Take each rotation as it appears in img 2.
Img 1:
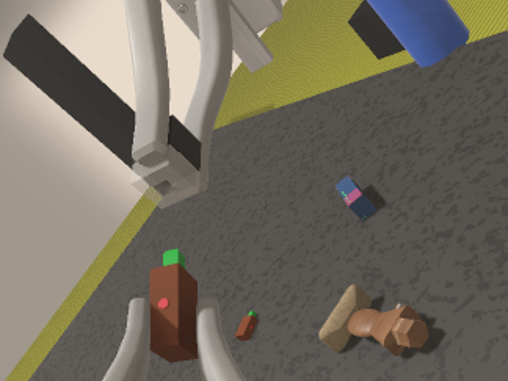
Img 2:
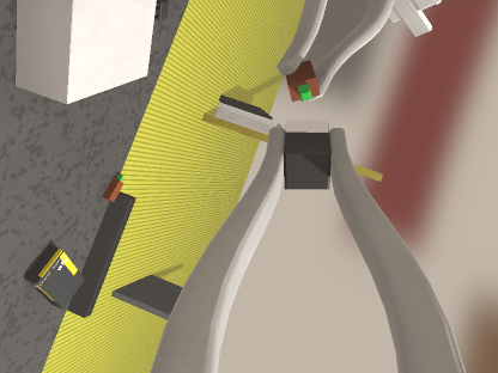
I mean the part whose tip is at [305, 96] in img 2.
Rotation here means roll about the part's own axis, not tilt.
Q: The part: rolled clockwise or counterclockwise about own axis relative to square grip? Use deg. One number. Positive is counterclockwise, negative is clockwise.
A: -26.1

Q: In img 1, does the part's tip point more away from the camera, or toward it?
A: away
